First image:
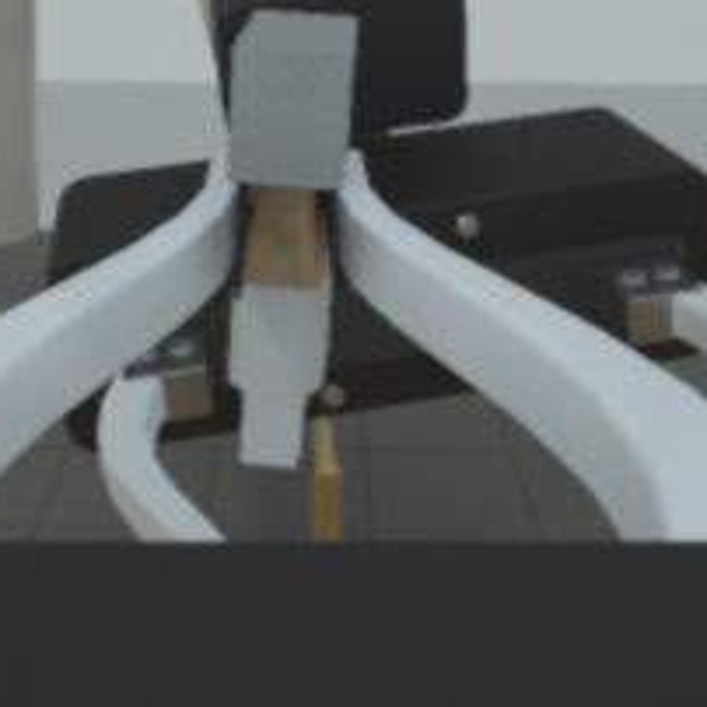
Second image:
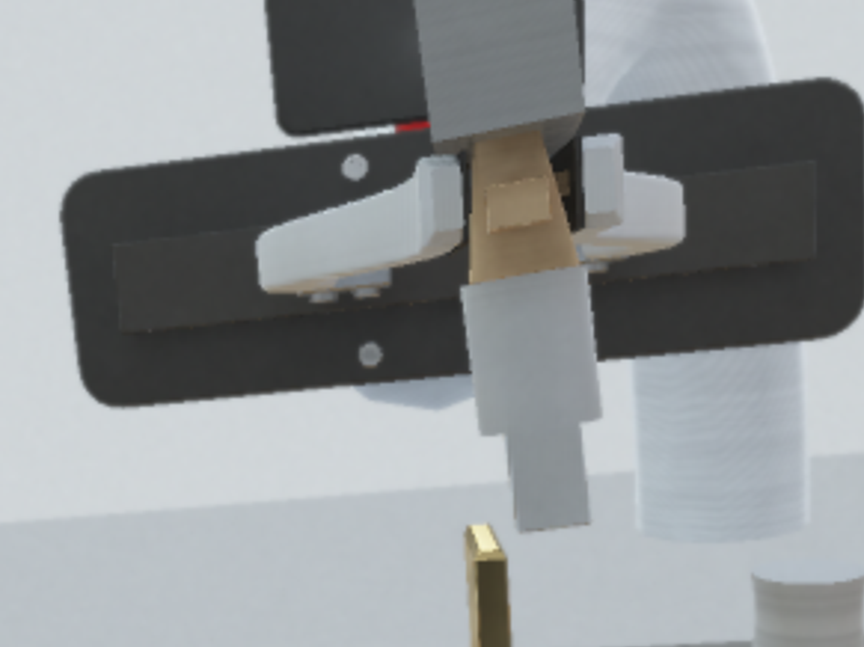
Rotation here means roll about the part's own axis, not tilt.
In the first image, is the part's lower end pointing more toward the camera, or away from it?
Away
